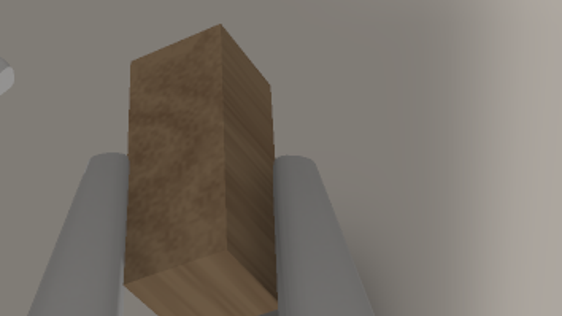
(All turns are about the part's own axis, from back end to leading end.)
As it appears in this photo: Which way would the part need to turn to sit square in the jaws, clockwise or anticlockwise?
Clockwise
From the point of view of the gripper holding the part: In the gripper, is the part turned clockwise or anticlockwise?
Anticlockwise
